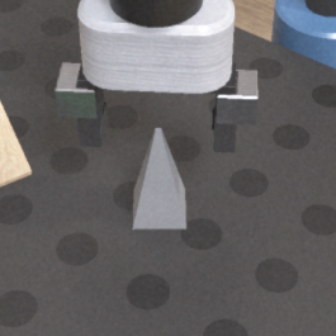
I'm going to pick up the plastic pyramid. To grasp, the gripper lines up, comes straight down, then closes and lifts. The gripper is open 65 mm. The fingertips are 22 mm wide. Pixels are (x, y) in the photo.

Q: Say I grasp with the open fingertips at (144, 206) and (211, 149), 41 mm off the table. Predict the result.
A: It slips out as the fingers close.
